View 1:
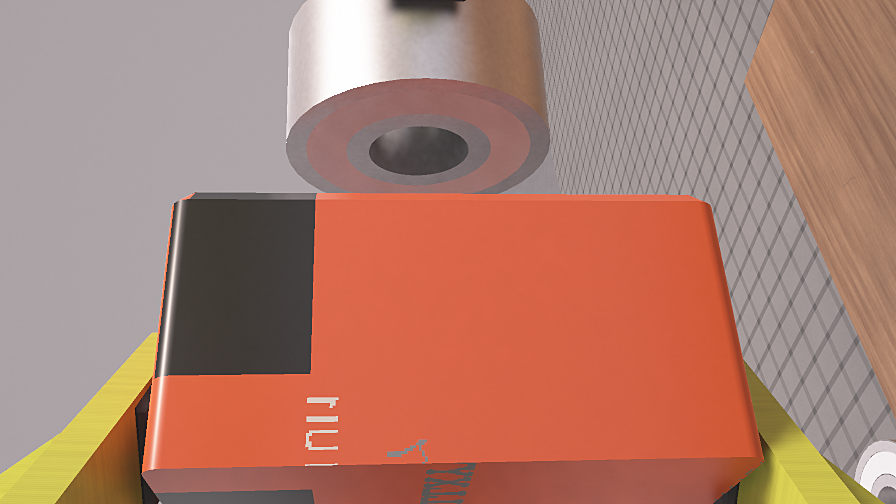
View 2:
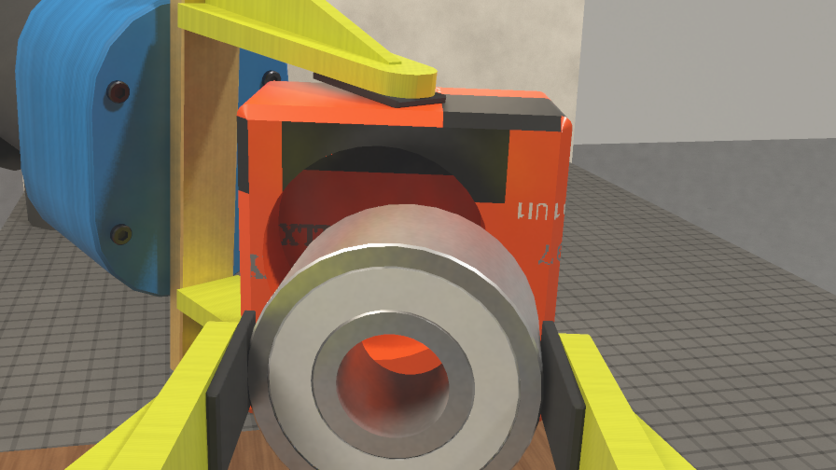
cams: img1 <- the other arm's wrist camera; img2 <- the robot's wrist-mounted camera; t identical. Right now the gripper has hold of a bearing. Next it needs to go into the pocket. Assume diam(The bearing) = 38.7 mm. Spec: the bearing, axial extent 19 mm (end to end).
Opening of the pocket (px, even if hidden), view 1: (406, 285)
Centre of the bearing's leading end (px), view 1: (418, 152)
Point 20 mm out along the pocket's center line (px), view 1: (403, 157)
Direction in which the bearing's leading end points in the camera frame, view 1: [0.04, 0.92, -0.39]
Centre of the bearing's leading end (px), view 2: (407, 329)
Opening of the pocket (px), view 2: (376, 257)
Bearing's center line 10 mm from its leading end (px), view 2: (400, 357)
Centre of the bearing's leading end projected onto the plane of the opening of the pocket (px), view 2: (408, 272)
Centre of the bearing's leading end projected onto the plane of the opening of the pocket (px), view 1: (424, 305)

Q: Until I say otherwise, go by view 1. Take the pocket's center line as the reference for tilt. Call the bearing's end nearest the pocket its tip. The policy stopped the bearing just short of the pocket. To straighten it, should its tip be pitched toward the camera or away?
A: Its tip should be pitched toward the camera.

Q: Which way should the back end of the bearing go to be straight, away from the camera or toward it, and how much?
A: Away from the camera, 6 degrees.

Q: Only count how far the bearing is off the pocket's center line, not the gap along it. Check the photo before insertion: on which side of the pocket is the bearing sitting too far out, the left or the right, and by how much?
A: The right, 2.2 mm

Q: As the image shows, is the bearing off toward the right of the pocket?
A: Yes

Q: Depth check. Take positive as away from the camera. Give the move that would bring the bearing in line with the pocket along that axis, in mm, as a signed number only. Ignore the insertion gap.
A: -5.9

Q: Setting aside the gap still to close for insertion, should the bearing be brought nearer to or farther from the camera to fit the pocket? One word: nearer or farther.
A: nearer

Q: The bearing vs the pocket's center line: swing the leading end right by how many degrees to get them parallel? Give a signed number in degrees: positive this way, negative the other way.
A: 0

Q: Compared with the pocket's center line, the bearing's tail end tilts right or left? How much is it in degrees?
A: 0°

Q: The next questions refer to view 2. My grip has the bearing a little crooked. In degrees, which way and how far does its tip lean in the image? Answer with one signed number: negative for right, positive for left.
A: -6°

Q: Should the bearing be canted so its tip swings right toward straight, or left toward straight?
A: Left
